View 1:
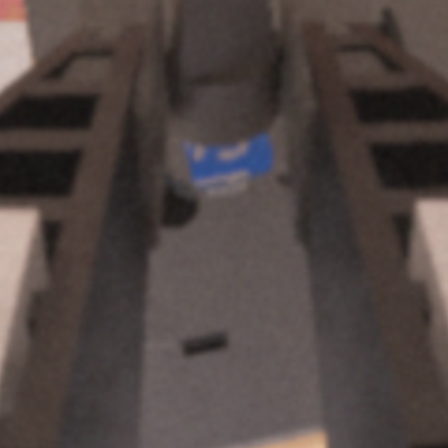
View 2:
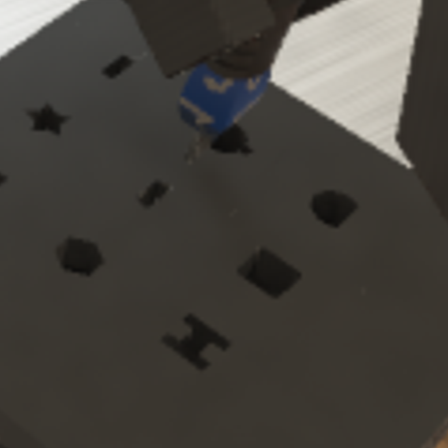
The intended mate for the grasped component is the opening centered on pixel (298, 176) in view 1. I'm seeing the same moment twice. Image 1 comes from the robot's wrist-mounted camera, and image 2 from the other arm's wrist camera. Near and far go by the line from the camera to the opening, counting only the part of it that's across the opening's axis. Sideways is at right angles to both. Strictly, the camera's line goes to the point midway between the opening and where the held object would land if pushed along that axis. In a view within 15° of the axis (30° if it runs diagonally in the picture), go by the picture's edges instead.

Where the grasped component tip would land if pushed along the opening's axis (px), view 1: (226, 193)
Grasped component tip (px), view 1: (226, 189)

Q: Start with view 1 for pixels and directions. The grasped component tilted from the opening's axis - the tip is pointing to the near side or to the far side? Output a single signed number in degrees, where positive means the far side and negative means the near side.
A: -3

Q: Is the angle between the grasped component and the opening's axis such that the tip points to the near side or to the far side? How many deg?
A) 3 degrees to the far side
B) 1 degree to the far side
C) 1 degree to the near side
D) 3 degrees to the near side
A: D

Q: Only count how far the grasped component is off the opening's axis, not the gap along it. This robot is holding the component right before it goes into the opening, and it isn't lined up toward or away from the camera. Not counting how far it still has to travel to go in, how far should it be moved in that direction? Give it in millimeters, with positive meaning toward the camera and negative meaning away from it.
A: -4 mm

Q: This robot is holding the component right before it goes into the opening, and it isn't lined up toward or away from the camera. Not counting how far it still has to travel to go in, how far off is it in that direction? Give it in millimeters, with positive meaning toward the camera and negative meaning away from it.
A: +4 mm
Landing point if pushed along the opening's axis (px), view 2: (193, 159)
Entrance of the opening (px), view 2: (153, 193)
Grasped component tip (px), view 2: (196, 152)
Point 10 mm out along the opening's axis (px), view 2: (169, 147)
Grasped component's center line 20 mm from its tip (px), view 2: (236, 62)
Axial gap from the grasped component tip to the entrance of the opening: 1 mm
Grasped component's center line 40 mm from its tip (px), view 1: (223, 27)

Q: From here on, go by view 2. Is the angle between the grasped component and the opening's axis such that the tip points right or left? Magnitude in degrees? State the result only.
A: Left, 3 degrees

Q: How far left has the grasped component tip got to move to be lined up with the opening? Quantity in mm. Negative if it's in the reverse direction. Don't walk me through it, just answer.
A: 4

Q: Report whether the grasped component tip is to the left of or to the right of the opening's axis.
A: Right
